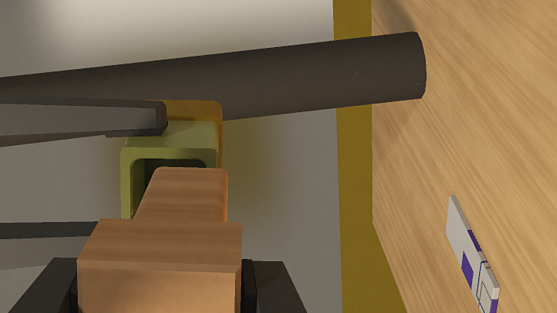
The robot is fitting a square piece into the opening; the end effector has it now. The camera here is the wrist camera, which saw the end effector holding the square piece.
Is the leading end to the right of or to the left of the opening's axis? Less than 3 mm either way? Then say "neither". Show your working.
Leading end at [190, 203], opening at [169, 194]
Gap along the axis ≈ 6.8 mm
Pushed straight in, it lands at [191, 195]
Its miss has a component of 21.8 px right
Scale that way ≈ 3.65 px/mm
Offset = 21.8 / 3.65 = 6.0 mm
Final answer: Right

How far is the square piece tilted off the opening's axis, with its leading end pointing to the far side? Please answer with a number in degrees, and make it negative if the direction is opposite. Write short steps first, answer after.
If it were straight, the square piece would be seen about 18° from end-on
It's seen about 19° from end-on
Its rear end leans 19 - 18 = 1° to the far side, so its leading end points to the near side
Final answer: -1

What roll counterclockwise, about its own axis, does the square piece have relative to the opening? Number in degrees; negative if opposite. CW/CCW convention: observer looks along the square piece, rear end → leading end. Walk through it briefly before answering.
Across its leading end, its midline runs from [153, 202] to [227, 204]
Matched to the opening, that would run from [153, 202] to [227, 204]
So it's rolled about 0°
Final answer: 0

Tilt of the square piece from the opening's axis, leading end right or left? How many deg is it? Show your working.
Leading end at [190, 203]
50 mm back along its center line: [172, 280]
If it were straight, that would be at [182, 278]
The difference has a component of 10.0 px left
At about 4.97 px/mm, that's 10.0 / 4.97 = 2.0 mm
Its rear end leans asin(2.0 / 50) = 2° that way, so its leading end points right
Final answer: 2 deg right

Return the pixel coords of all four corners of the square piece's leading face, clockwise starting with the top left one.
[153, 166], [228, 168], [226, 239], [153, 236]

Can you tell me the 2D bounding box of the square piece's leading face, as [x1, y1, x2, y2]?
[153, 166, 228, 239]

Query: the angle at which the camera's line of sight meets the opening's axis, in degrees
17

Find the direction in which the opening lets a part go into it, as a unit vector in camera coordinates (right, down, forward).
[0.02, -0.23, 0.97]

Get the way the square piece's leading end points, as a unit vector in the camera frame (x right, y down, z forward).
[0.06, -0.23, 0.97]

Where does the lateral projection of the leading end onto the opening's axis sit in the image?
[167, 202]
